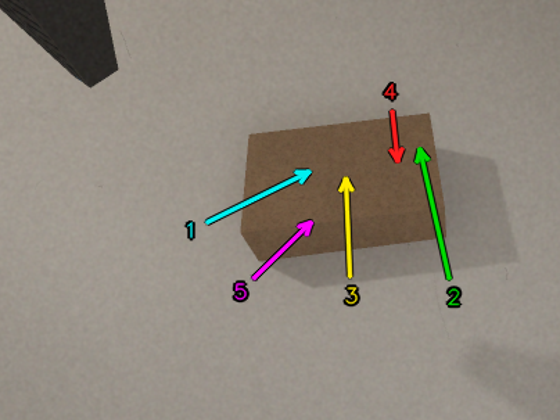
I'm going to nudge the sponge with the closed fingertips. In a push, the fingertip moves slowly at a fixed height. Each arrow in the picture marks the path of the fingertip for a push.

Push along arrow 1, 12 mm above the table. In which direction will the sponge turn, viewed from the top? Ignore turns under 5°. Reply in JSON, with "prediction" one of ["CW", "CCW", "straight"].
{"prediction": "CW"}
